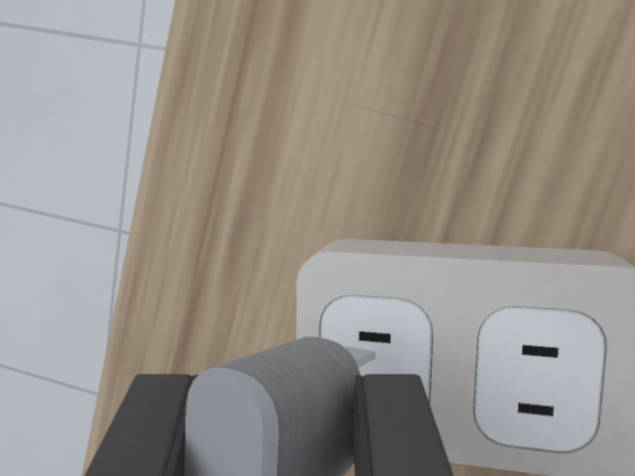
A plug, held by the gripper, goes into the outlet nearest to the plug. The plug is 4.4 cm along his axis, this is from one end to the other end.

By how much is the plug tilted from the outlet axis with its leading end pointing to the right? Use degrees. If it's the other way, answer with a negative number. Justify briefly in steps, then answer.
Leading end at (360, 382)
30 mm back along its center line: (277, 429)
If it were straight, that would be at (330, 461)
The difference has a component of 61.1 px to the left
At about 6.51 px/mm, that's 61.1 / 6.51 = 9.4 mm
Its tail end leans asin(9.4 / 30) = 18° that way, so its leading end points to the right
So: 18

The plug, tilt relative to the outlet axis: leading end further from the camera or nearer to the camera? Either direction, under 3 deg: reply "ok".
ok
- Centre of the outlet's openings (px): (373, 364)
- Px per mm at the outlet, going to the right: 4.6
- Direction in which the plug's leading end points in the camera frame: [0.50, -0.02, 0.86]
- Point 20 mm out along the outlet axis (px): (359, 404)
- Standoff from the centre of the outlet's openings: 10.0 mm
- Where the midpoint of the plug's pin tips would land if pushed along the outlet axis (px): (367, 364)
